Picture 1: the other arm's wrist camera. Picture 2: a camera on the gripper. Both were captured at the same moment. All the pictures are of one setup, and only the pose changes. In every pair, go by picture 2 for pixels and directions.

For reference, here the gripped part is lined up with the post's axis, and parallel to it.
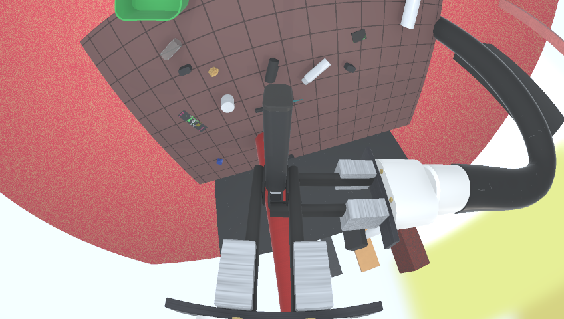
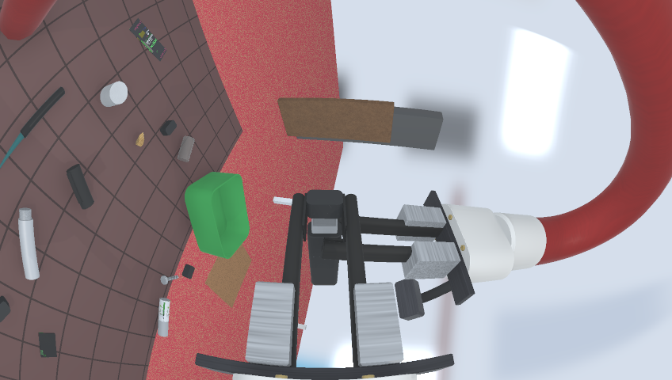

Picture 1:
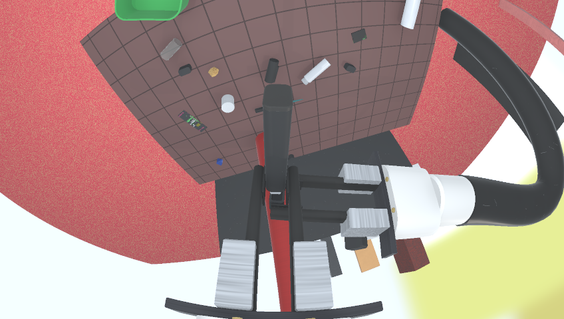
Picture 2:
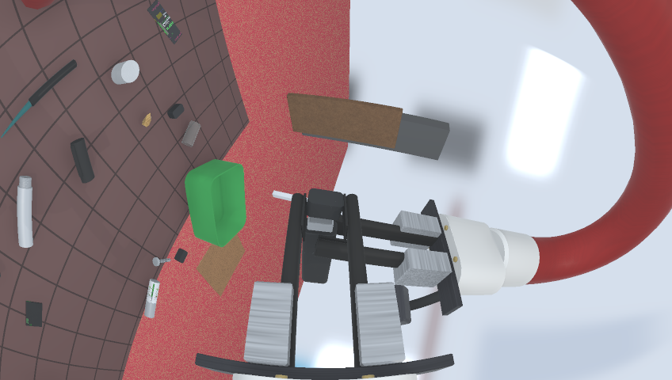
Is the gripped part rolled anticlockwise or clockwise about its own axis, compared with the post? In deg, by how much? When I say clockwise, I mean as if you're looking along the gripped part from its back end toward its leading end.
anticlockwise, 4 deg
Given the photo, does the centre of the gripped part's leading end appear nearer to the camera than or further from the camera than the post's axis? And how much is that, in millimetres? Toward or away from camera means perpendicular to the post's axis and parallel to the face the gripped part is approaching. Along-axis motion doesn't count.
nearer, 2 mm
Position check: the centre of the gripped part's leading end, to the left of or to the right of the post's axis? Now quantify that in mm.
right, 1 mm
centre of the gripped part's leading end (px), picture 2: [322, 211]
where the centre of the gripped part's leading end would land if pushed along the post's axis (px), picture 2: [321, 221]

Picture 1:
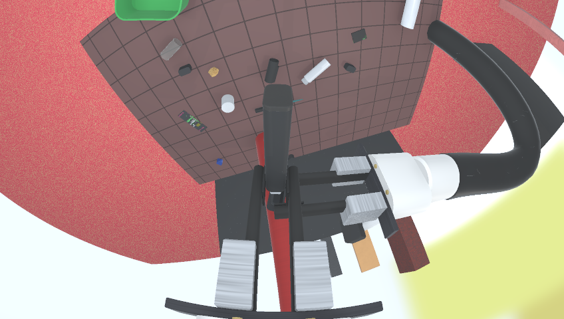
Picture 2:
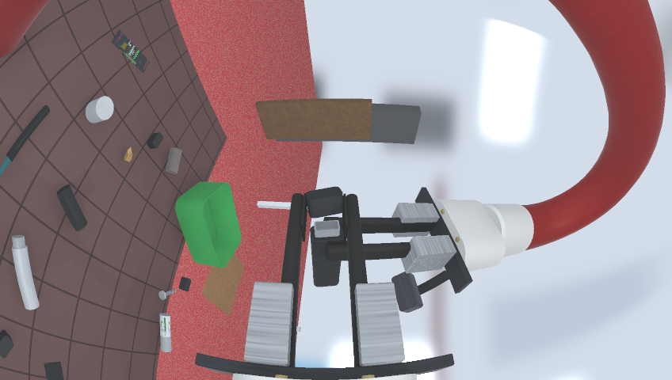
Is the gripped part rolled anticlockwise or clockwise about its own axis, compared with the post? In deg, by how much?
anticlockwise, 8 deg
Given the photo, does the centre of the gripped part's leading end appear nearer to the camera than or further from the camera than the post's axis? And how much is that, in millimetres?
nearer, 3 mm
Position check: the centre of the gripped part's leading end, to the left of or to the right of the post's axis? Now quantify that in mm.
left, 1 mm
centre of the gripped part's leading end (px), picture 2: [325, 211]
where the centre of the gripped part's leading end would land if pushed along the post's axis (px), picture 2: [325, 228]
